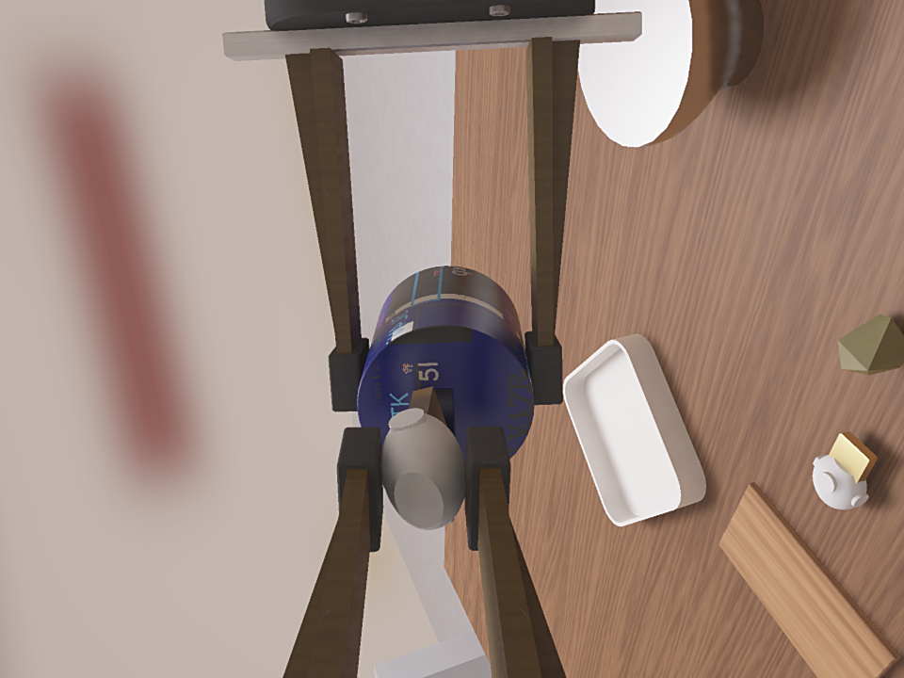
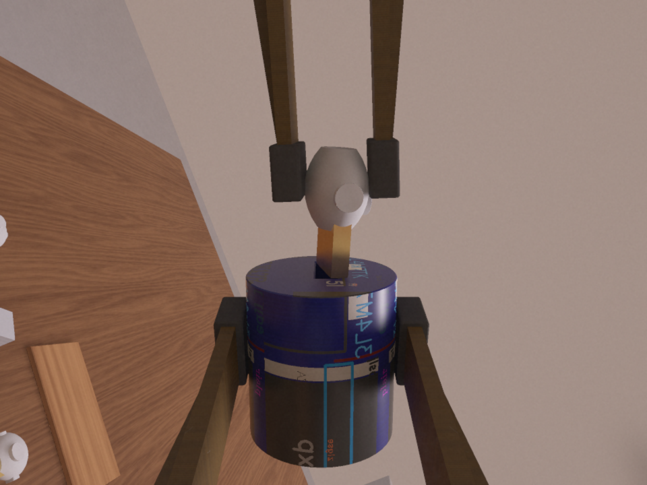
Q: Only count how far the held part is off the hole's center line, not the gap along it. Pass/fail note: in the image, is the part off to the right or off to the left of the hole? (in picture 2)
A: Off to the right
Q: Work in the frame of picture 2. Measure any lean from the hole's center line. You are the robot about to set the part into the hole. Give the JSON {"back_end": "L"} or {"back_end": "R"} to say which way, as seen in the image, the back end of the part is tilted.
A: {"back_end": "R"}
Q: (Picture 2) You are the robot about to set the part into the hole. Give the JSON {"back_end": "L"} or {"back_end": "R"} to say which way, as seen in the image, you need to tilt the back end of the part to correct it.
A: {"back_end": "L"}
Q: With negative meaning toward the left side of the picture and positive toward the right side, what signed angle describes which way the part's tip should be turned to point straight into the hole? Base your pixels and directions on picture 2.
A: +3°
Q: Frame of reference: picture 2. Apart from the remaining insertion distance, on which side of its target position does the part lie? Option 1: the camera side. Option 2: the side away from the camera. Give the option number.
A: 1
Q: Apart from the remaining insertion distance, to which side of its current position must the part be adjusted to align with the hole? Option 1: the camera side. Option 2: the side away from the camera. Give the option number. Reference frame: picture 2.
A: 2
